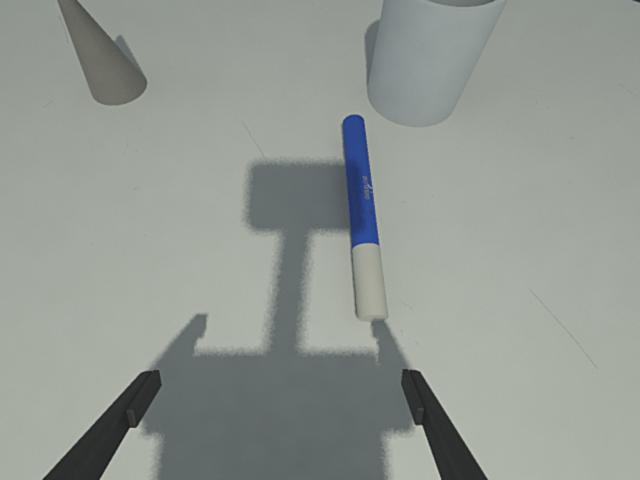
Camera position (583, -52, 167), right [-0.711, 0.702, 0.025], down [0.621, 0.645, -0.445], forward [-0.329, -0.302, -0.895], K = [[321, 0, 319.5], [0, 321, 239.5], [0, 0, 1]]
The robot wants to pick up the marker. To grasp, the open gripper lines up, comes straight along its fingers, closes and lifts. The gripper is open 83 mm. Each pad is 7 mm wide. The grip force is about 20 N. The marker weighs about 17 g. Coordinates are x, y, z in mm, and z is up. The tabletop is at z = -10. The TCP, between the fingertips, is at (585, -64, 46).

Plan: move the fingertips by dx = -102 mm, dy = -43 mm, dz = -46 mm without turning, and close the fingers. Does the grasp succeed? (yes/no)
yes

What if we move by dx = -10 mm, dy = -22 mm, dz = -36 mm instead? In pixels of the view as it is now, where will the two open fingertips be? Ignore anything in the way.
(185, 330) and (360, 330)

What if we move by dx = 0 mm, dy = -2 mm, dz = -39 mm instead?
(194, 379) and (376, 378)

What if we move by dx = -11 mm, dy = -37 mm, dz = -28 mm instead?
(162, 302) and (340, 302)

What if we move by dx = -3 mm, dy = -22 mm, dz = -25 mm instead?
(163, 335) and (353, 335)
